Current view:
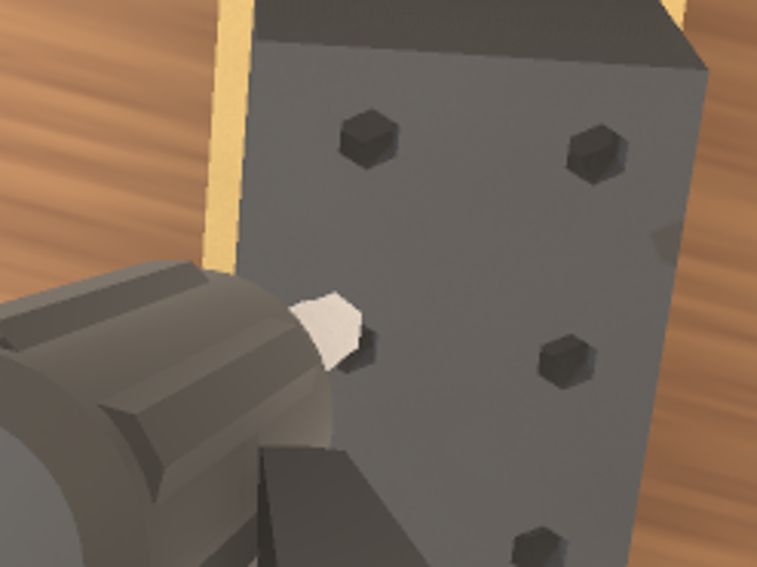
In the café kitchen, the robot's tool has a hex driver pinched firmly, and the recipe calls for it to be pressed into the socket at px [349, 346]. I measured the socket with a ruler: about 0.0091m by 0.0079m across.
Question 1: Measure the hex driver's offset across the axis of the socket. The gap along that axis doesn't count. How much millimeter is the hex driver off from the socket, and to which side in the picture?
2.0 mm to the left
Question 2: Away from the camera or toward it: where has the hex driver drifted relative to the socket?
Toward it
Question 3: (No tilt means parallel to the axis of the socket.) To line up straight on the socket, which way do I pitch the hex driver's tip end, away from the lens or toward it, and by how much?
Toward the lens, 22°
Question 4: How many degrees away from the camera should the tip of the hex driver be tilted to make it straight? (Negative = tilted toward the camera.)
-22°
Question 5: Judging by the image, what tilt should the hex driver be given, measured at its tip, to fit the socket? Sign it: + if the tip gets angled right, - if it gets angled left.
-12°
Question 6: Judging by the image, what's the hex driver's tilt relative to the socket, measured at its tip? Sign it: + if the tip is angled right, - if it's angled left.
12°
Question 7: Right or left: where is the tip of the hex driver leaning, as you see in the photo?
right
